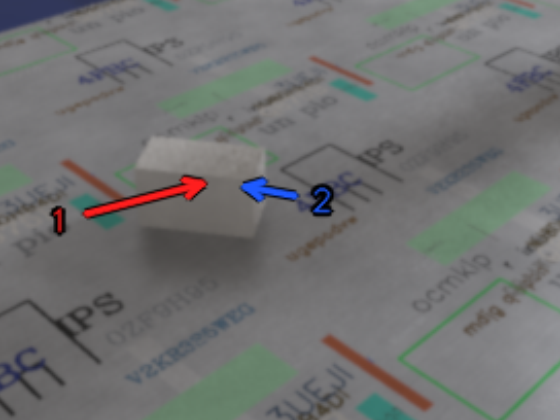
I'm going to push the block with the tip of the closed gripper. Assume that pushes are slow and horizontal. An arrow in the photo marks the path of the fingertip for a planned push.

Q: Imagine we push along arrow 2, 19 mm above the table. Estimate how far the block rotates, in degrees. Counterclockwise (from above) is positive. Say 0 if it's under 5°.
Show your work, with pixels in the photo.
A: The push goes from [294, 195] to [245, 186].
In the photo, it goes mostly left.
The center of mass is at [202, 186]. Projected to the push's height, it's at [201, 178].
The push's line passes through the center of mass.
Pushing left, through the center of mass, slides it with almost no turn.
Answer: 0
